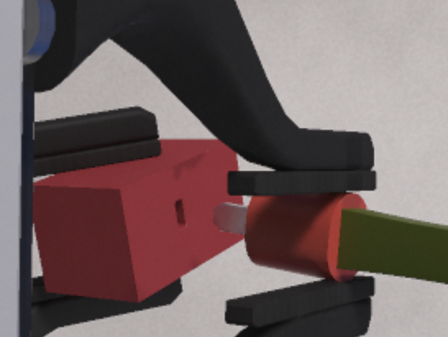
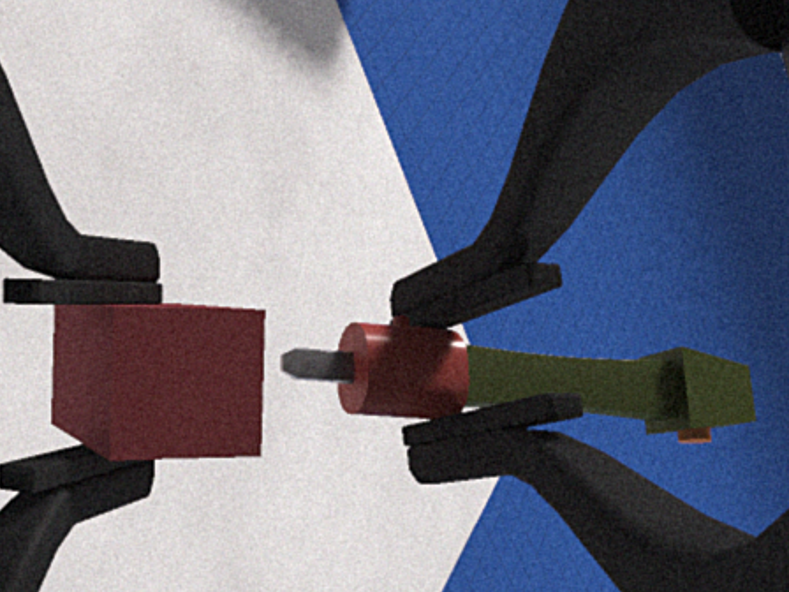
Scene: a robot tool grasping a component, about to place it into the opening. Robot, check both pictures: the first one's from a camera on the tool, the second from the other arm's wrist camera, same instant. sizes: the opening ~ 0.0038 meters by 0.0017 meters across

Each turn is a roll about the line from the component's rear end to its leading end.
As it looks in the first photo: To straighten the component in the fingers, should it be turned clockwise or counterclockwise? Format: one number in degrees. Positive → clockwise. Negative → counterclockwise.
-0.2
